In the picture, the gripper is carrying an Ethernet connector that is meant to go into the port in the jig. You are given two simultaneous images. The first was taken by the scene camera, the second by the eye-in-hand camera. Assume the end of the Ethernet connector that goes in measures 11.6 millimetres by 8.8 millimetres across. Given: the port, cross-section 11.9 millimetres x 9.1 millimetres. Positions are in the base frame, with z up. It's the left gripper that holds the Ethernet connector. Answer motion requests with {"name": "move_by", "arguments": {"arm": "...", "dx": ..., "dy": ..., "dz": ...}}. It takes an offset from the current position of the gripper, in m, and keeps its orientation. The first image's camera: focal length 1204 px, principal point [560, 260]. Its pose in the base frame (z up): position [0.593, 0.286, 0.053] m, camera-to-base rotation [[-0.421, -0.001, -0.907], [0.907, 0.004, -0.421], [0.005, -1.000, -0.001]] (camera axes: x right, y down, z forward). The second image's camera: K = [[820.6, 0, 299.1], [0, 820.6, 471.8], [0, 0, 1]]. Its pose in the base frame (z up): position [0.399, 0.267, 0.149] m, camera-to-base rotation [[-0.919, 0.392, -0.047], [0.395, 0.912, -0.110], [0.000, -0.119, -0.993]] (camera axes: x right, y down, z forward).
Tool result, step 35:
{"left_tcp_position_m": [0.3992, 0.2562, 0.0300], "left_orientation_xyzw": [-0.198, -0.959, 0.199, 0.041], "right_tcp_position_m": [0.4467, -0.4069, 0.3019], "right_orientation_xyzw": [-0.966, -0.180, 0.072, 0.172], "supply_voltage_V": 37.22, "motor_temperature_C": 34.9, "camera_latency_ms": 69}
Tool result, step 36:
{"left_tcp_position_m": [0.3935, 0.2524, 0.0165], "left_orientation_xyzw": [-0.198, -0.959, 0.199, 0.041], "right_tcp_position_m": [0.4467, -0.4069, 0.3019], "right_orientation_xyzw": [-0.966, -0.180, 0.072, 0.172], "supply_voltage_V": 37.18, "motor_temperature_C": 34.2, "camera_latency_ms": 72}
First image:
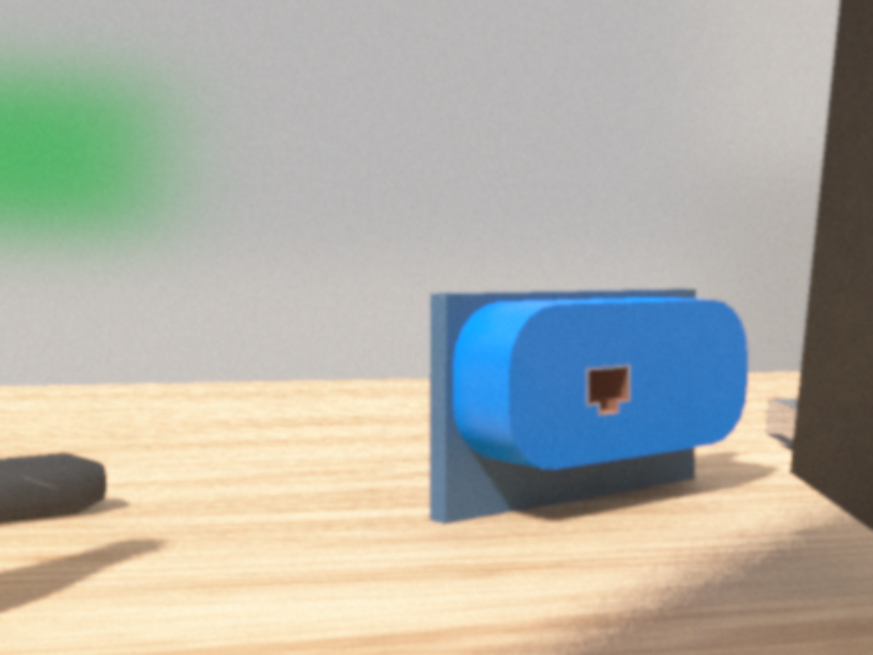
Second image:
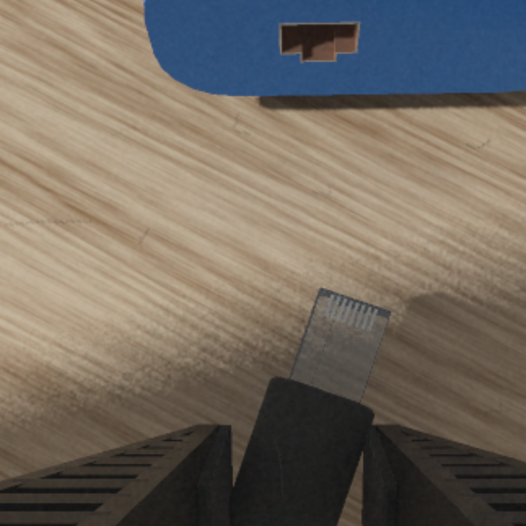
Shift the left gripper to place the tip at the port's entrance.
{"name": "move_by", "arguments": {"arm": "left", "dx": -0.0118, "dy": -0.0415, "dz": 0.0024}}
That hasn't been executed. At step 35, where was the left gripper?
[0.3992, 0.2562, 0.0300]
